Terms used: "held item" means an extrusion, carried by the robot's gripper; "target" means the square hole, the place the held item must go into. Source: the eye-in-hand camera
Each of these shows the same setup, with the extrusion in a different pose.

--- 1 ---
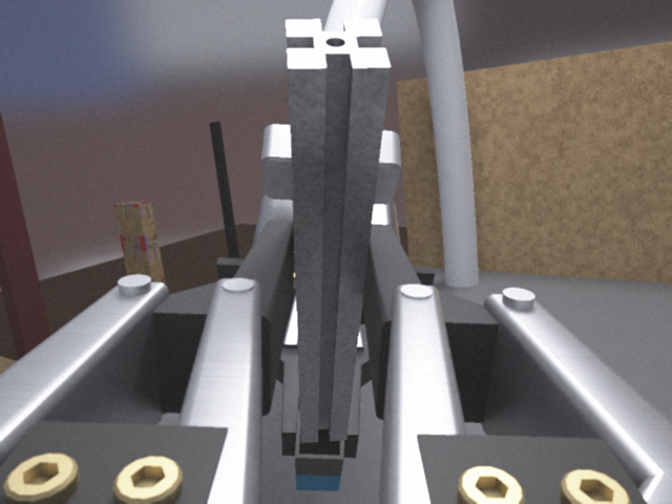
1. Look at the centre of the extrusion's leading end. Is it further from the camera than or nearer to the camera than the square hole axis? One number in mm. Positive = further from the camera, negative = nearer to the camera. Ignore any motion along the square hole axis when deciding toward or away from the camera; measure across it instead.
-5
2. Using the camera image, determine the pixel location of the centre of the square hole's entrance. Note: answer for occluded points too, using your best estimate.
(320, 434)
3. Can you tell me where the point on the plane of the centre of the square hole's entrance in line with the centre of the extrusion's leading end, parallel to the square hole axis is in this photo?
(320, 446)

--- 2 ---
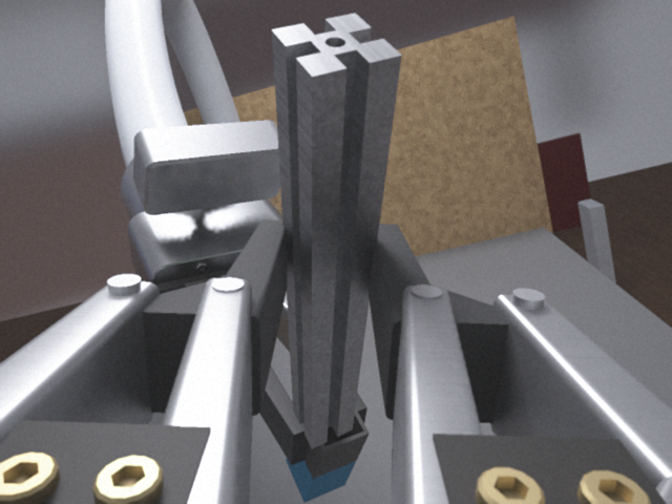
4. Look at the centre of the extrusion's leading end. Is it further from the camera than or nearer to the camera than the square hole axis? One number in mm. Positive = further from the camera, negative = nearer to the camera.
-5
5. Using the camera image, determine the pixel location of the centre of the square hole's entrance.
(335, 419)
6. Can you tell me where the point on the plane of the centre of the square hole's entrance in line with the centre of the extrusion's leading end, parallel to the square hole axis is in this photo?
(319, 428)

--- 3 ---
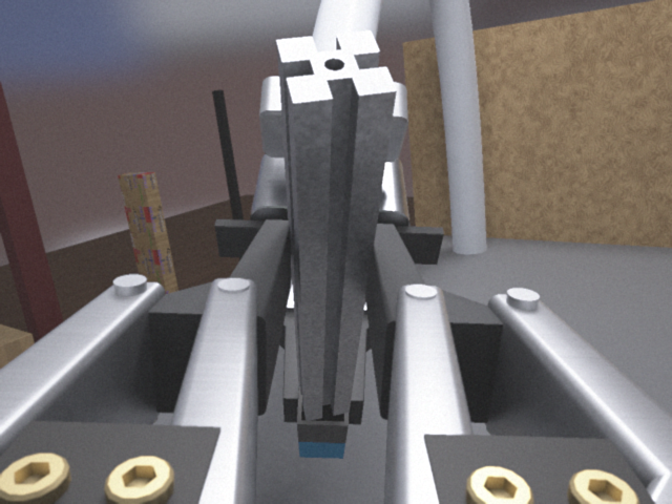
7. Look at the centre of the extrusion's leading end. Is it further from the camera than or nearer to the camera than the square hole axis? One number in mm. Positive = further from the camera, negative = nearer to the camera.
-2
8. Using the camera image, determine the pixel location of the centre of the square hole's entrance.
(323, 399)
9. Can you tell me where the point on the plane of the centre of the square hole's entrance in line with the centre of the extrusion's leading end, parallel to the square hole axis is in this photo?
(322, 404)

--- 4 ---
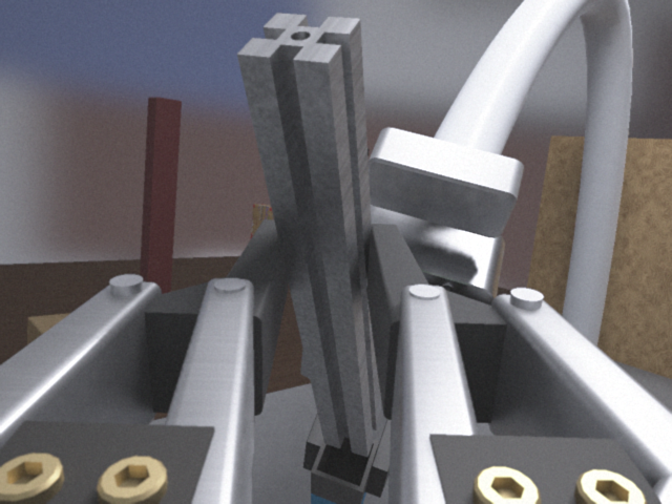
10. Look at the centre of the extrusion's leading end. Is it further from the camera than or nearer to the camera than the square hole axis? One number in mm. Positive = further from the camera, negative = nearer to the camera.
6
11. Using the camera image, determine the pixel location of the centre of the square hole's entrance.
(345, 456)
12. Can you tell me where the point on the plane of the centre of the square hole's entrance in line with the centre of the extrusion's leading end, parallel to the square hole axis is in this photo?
(351, 441)

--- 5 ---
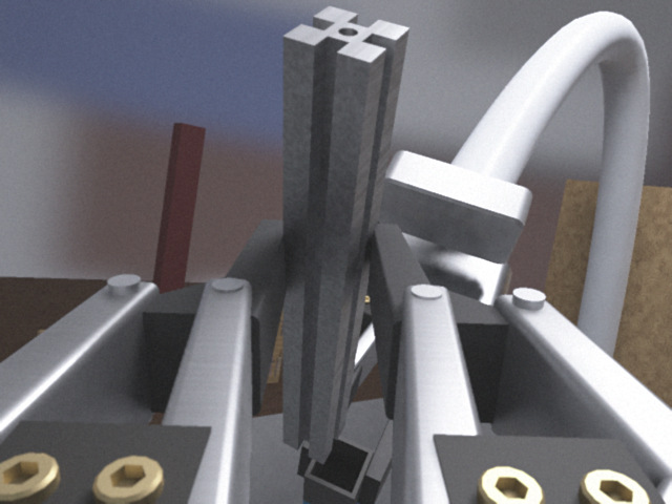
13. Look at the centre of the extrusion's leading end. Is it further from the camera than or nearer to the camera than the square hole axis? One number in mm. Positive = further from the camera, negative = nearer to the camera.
3
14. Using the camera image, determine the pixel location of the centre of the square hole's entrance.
(339, 463)
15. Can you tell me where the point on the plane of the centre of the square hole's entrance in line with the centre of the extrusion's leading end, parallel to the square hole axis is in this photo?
(313, 450)

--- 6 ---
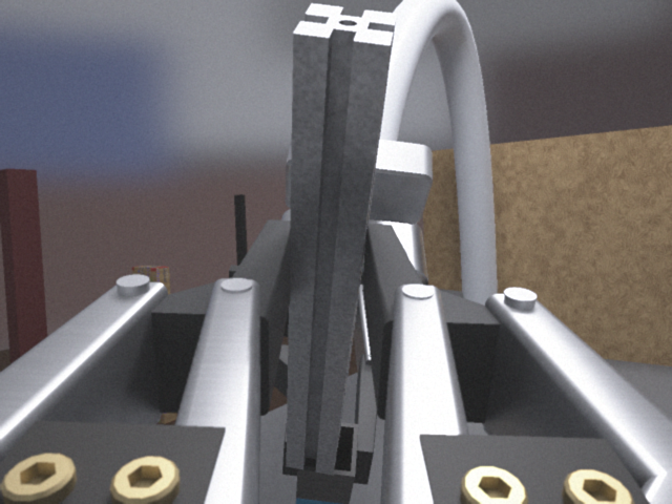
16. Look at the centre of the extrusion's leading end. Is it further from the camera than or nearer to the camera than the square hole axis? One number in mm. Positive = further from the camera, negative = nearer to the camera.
-2
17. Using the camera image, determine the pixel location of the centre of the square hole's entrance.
(329, 446)
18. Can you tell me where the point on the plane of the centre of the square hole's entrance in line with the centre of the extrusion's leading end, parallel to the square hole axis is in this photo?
(313, 449)

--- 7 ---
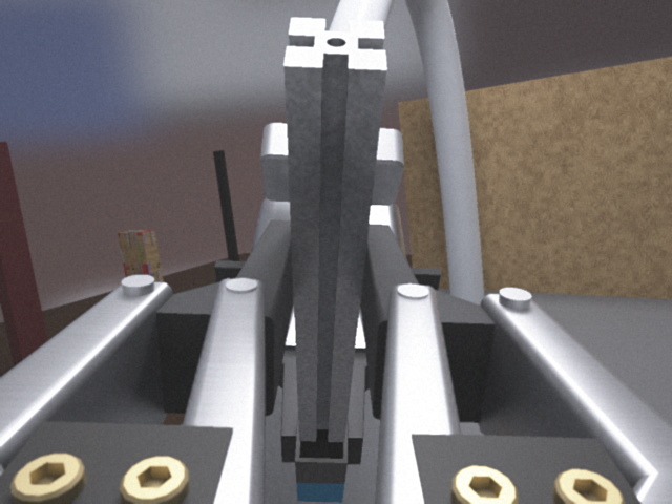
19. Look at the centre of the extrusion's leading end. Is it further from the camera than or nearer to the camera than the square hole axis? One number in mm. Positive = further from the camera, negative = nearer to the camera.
0
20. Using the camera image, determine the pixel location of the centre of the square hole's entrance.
(322, 436)
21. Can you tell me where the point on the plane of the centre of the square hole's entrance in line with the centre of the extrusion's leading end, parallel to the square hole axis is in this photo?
(322, 436)

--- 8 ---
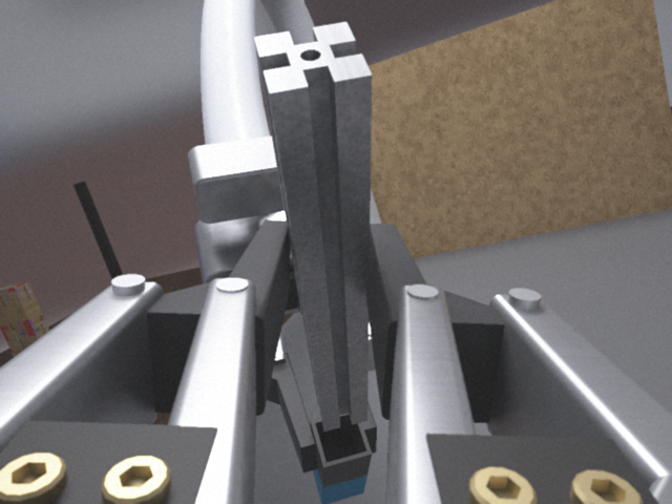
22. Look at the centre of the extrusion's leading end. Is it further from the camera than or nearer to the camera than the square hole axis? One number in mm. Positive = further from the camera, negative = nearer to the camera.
3
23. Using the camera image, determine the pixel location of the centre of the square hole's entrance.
(340, 436)
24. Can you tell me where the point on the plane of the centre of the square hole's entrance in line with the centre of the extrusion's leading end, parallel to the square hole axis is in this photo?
(338, 429)
